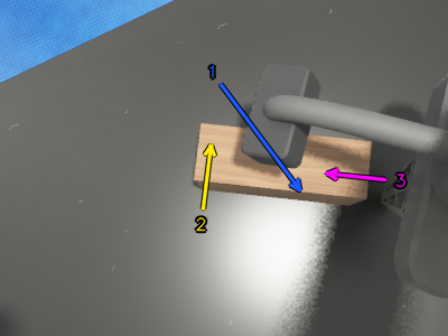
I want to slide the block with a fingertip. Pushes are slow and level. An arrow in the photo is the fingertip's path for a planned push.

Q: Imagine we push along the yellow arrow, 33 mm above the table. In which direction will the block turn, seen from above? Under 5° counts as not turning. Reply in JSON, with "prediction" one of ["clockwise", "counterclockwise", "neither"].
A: {"prediction": "clockwise"}

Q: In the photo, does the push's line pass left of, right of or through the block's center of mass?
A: Left of it

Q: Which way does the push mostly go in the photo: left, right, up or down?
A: up

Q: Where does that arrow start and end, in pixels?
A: From (203, 208) to (210, 145)
